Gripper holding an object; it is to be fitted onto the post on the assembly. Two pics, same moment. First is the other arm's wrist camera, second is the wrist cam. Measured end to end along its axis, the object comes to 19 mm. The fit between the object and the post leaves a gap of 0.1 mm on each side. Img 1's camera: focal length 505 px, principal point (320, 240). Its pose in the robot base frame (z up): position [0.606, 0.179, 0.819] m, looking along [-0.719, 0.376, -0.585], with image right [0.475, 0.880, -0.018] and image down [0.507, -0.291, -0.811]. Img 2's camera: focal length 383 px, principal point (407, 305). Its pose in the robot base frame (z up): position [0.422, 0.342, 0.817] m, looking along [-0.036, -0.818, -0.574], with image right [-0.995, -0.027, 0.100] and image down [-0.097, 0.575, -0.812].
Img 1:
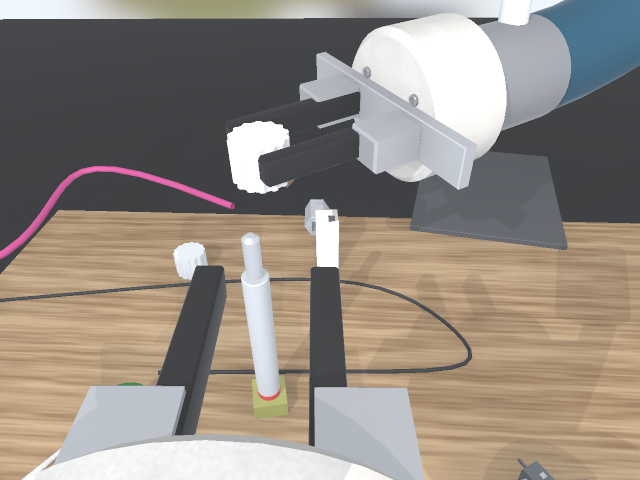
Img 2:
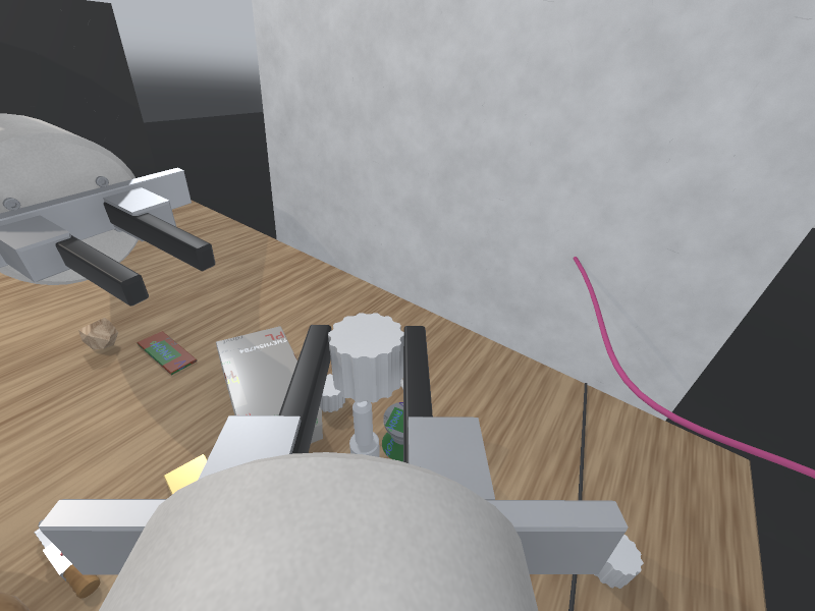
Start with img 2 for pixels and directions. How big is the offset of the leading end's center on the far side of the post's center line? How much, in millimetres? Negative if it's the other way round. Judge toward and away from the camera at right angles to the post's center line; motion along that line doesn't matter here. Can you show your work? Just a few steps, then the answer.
Img 2: leading end at (368, 376), post at (361, 403)
Img 1: leading end at (262, 176), post at (249, 235)
Let g be the gap along the axis, d the offset away from img 2's camera, and s the offset to the right in img 2
s ≈ 2.9 mm
In img 2 it looks 8.9 mm out along the axis: 0.67 g + 0.74 d - 0.01 s = 8.9
In img 1 it looks 24.0 mm out along the axis: 0.77 g - 0.29 d + 0.57 s = 24.0
Solving: g = 25.0 mm, d = -10.6 mm
So: -10.6
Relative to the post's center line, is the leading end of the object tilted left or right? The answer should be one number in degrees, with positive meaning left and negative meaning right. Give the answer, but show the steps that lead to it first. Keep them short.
Leading end at (368, 376)
10 mm back along its center line: (367, 355)
If it were straight, that would be at (367, 355)
The difference has a component of 0.1 px right
At about 2.95 px/mm, that's 0.1 / 2.95 = 0.0 mm
Its back end leans asin(0.0 / 10) = 0° that way
So: 0
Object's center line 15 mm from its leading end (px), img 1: (259, 145)
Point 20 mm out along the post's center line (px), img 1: (245, 198)
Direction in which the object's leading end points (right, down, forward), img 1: [0.02, 0.76, 0.65]
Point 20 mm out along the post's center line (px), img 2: (359, 367)
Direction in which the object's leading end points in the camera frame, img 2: [-0.02, 0.84, 0.54]
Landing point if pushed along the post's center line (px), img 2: (370, 423)
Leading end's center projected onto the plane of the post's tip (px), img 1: (266, 222)
